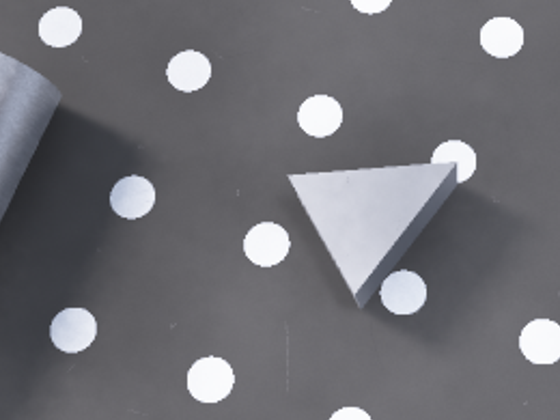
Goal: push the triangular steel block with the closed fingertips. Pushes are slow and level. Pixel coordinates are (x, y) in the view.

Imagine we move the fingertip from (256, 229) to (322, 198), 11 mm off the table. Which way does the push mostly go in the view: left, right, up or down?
right

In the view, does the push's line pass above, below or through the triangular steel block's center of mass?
Above it

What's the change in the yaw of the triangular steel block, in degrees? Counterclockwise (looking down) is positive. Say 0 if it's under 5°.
-31
